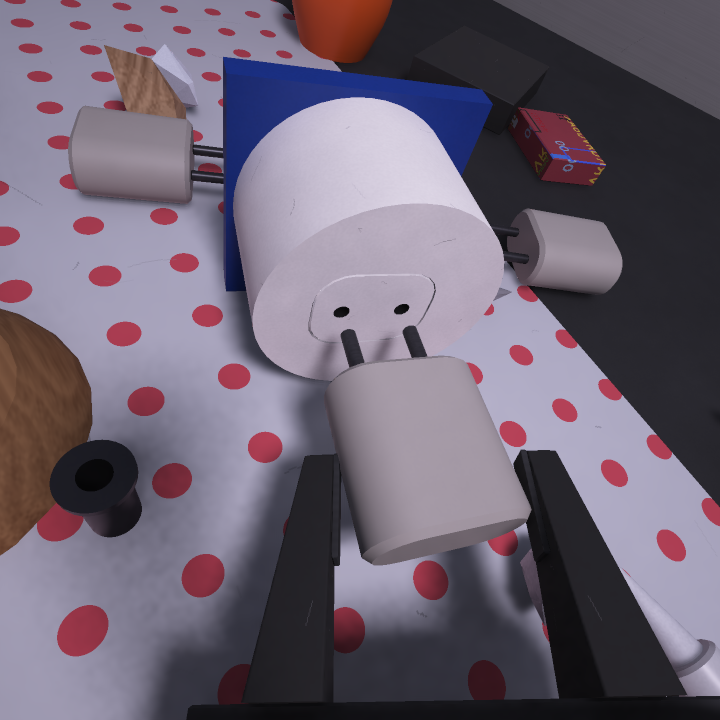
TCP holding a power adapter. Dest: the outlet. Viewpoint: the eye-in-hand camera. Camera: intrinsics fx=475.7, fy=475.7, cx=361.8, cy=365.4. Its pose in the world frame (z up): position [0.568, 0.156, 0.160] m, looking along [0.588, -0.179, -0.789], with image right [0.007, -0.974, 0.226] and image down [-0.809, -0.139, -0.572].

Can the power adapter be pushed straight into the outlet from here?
Yes. It's lined up and straight, so push it straight in.
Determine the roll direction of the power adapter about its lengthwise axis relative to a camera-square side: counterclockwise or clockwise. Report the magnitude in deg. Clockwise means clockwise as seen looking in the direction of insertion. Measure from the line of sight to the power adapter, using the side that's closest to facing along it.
26° clockwise
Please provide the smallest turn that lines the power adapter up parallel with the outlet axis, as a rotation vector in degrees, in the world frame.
[0, 0, 0]
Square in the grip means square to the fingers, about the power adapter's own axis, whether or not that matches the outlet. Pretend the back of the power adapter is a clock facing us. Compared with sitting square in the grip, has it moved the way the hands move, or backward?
It has moved the way the hands move, 15°.
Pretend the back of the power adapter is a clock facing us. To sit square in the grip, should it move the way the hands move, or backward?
It should move backward, 15°.
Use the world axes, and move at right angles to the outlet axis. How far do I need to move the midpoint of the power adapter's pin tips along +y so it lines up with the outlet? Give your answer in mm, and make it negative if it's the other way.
0.0
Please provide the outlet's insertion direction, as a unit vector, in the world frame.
[0.96, 0.27, 0.00]
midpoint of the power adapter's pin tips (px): (378, 330)
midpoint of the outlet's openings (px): (372, 310)
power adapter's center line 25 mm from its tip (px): (404, 405)
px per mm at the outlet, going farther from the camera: 2.1
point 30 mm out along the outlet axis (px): (402, 397)
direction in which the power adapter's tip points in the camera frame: [-0.25, -0.82, 0.51]
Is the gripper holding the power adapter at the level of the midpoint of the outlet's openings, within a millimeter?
no
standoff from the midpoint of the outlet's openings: 7.4 mm
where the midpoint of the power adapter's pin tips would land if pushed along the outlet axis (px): (372, 311)
